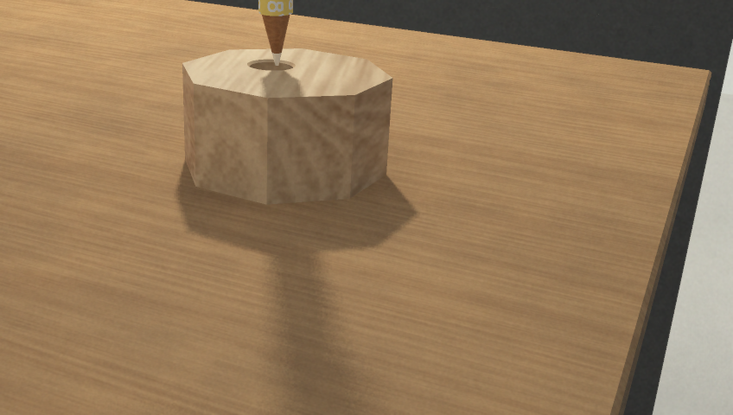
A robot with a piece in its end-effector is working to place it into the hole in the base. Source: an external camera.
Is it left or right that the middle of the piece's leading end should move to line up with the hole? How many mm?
3 mm left

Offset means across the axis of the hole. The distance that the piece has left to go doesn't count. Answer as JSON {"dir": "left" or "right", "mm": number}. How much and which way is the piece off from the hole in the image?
{"dir": "right", "mm": 3}

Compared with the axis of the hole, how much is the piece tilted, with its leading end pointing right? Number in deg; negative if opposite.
2

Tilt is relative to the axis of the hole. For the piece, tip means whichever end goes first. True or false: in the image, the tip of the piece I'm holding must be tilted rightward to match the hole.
False

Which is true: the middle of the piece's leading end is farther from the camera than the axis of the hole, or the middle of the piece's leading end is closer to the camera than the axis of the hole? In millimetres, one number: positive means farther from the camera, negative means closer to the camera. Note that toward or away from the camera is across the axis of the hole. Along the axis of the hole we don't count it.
-1

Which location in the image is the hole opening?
x=271, y=64

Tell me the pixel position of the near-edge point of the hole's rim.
x=271, y=70

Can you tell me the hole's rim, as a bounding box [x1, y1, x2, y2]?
[249, 59, 293, 70]

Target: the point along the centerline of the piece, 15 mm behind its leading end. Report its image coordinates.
x=276, y=33

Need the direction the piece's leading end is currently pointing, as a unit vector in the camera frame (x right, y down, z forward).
[-0.02, 0.91, 0.42]

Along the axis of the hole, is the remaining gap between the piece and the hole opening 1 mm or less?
Yes

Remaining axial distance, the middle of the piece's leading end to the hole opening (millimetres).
0 mm

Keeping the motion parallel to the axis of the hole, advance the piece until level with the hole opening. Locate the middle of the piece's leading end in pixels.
x=277, y=65
